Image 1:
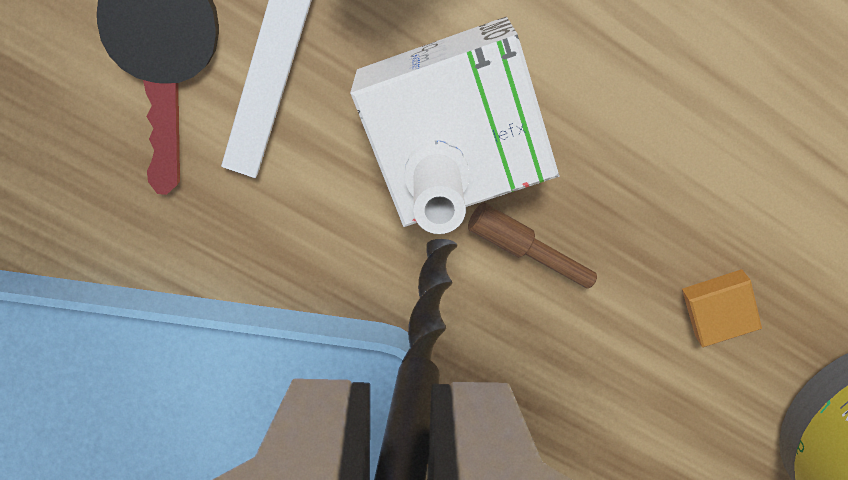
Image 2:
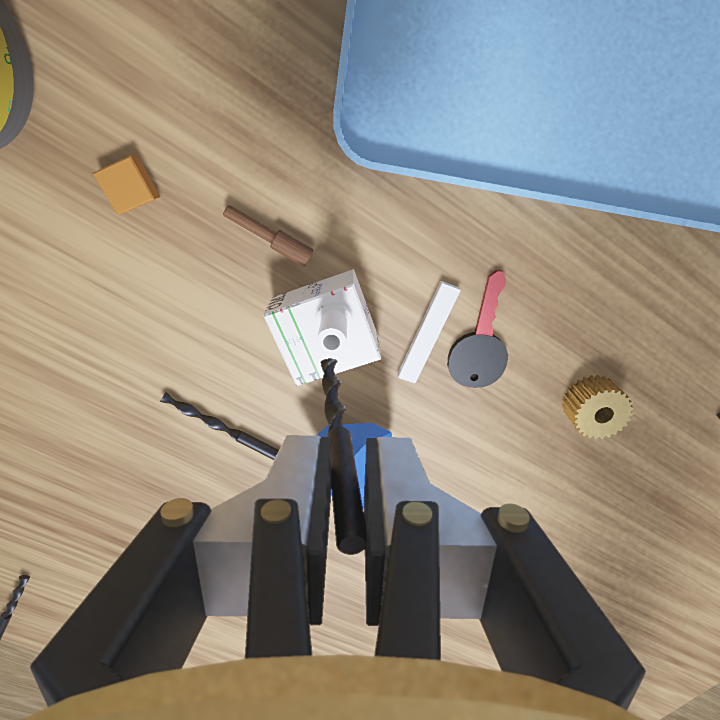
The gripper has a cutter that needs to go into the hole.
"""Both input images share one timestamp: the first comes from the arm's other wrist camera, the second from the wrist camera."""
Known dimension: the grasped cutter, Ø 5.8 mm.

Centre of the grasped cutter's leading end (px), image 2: (329, 361)
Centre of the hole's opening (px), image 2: (331, 342)
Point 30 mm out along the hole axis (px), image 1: (444, 281)
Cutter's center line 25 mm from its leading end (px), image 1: (429, 314)
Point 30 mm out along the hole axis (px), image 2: (326, 383)
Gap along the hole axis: 15.8 mm
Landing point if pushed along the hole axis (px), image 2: (331, 342)
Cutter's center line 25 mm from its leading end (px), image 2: (334, 402)
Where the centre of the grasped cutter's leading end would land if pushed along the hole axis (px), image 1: (439, 211)
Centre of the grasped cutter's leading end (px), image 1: (442, 245)
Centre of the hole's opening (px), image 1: (439, 210)
